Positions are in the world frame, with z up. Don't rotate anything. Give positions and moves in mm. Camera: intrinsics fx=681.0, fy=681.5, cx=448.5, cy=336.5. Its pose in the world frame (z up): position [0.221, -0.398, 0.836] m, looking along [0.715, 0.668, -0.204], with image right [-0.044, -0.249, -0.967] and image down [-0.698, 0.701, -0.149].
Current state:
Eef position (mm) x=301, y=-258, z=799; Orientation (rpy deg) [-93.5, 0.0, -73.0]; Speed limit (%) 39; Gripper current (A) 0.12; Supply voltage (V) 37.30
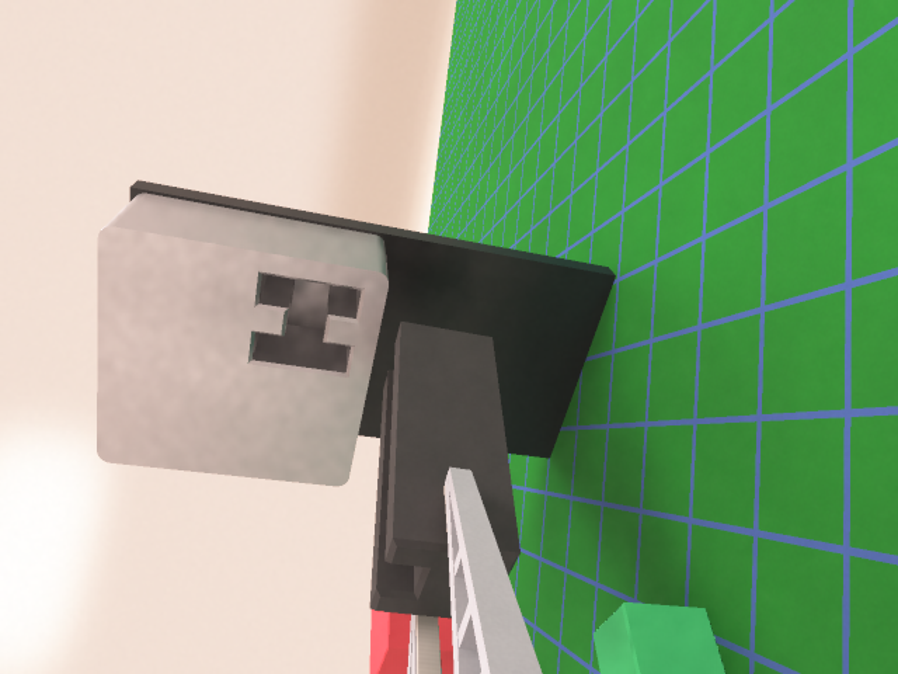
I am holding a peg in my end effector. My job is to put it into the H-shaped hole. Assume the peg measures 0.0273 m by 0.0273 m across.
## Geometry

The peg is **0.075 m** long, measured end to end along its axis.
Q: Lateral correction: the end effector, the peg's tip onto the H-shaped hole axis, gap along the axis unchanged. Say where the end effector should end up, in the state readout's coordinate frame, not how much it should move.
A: x=302, y=-261, z=839
